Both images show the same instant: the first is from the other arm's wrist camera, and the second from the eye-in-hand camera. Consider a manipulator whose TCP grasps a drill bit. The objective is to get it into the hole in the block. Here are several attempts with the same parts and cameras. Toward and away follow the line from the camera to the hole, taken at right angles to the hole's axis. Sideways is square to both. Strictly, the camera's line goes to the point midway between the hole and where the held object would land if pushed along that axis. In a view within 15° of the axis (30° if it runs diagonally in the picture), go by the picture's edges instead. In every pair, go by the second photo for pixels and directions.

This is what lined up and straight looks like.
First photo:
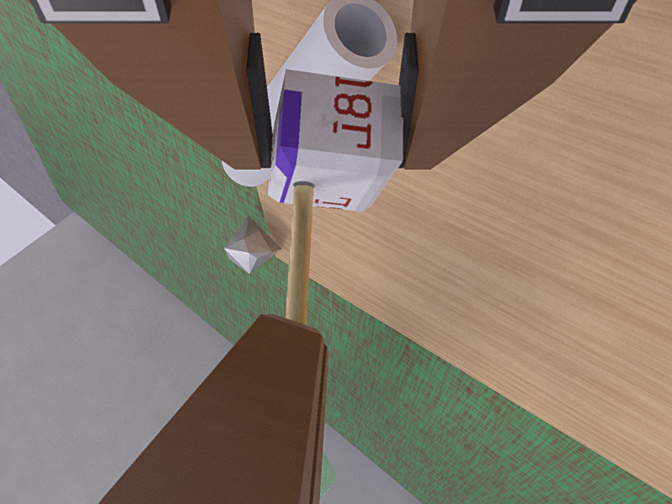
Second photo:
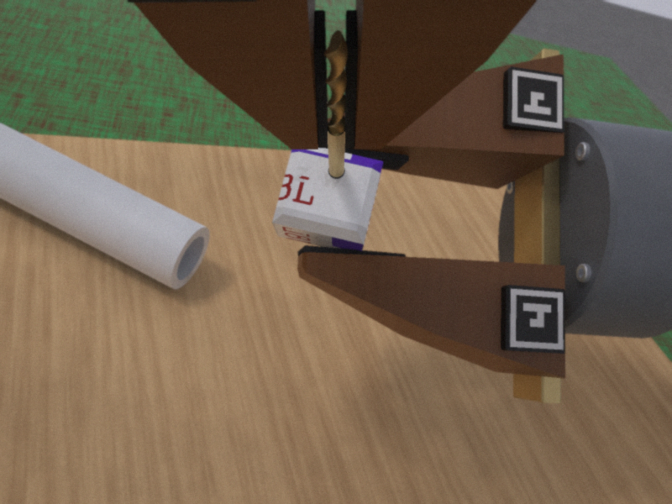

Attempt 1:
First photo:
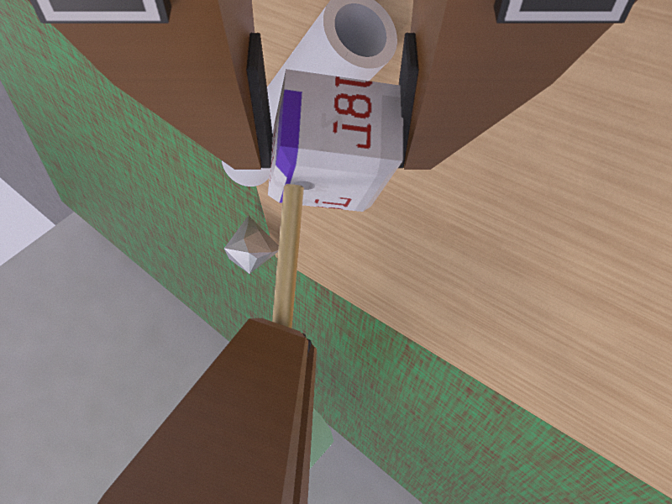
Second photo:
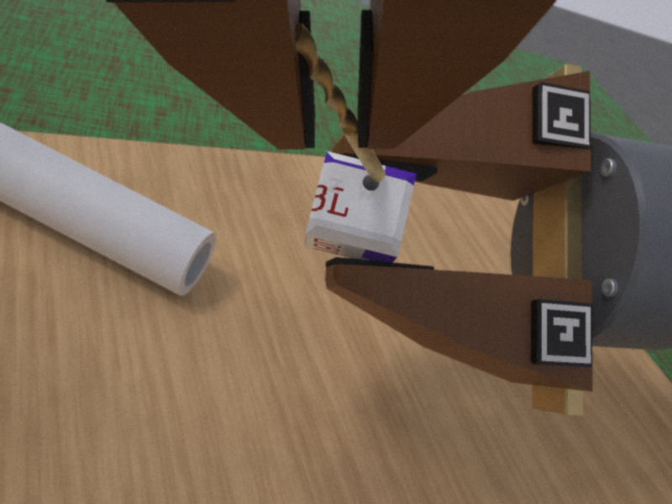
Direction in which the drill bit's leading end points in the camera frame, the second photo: [0.27, 0.25, 0.93]

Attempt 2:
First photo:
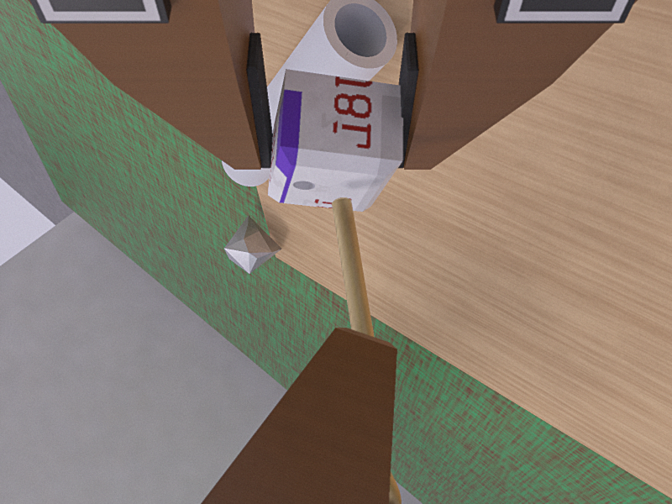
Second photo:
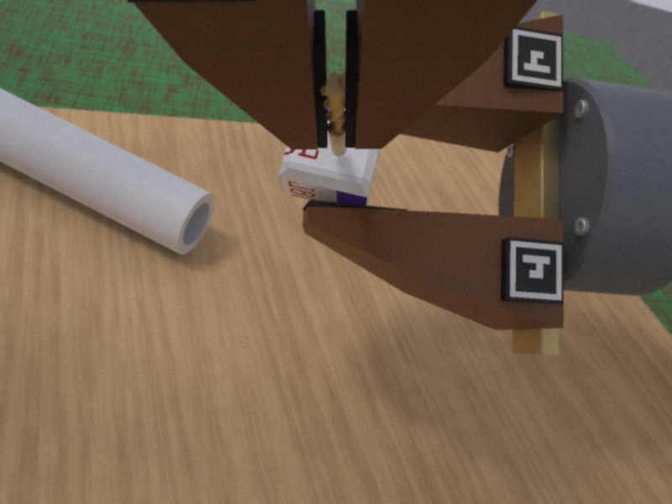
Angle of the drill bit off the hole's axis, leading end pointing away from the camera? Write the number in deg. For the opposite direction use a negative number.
11
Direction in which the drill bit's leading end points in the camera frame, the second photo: [0.03, 0.00, 1.00]

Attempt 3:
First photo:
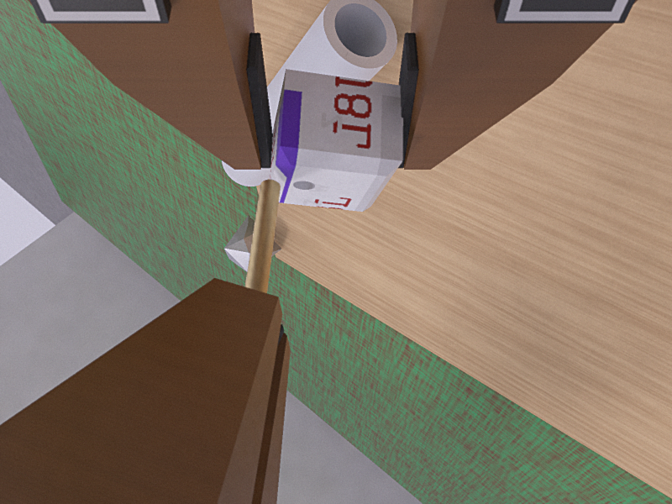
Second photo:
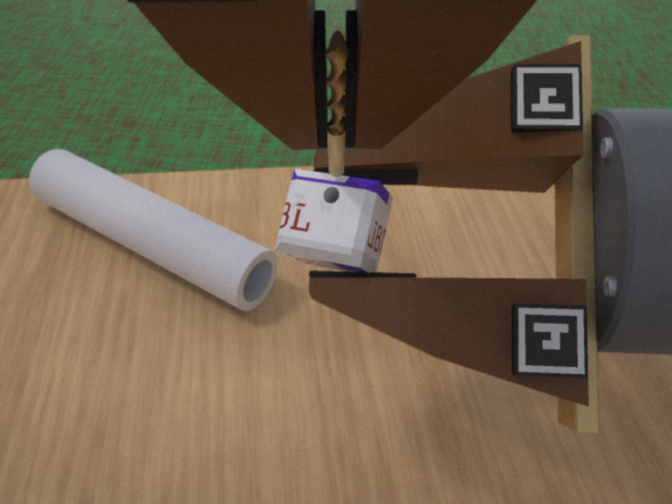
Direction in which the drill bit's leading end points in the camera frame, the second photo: [0.01, 0.20, 0.98]
